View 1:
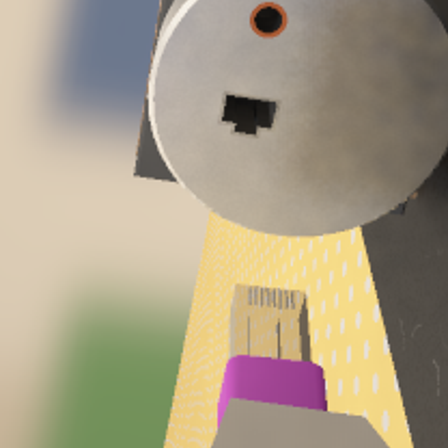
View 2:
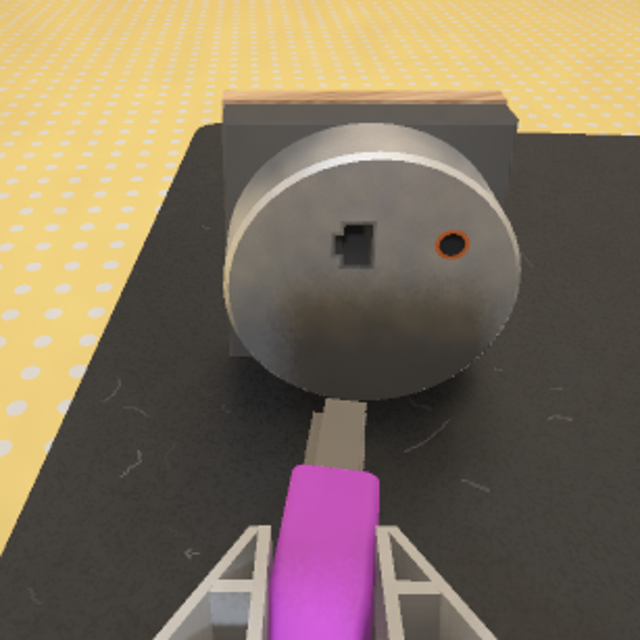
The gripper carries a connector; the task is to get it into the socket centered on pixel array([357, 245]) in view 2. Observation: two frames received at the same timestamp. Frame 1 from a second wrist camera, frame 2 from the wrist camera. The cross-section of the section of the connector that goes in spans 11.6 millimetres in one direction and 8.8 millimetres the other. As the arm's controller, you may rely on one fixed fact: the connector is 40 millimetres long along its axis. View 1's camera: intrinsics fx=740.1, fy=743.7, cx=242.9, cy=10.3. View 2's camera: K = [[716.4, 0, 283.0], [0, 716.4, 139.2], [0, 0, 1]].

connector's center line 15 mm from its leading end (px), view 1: (269, 384)
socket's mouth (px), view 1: (249, 111)
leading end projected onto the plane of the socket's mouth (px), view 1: (254, 143)
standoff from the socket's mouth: 53 mm
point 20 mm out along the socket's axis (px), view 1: (252, 155)
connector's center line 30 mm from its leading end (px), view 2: (323, 595)

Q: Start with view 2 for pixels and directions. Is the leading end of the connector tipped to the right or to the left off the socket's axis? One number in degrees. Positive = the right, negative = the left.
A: 11

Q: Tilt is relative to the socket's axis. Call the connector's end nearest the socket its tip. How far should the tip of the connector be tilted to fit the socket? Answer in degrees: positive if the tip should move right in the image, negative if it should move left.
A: -11°
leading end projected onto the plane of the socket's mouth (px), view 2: (325, 254)

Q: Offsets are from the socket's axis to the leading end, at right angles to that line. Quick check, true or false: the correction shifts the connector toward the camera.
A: True

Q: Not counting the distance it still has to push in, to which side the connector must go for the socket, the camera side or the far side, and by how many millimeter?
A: To the camera side, 1 mm.
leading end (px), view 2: (345, 425)
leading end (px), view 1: (267, 300)
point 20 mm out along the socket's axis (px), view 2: (368, 295)
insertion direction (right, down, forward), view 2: [-0.01, -0.40, 0.92]
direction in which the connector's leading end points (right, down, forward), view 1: [0.01, -0.49, 0.87]
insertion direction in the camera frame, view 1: [-0.03, -0.31, 0.95]

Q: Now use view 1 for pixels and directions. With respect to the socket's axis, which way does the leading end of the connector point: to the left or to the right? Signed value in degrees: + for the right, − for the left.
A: 3

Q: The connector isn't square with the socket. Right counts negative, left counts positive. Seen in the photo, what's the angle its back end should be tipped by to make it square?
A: -3°

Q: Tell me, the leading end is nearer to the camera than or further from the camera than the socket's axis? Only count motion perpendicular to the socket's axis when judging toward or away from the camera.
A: further
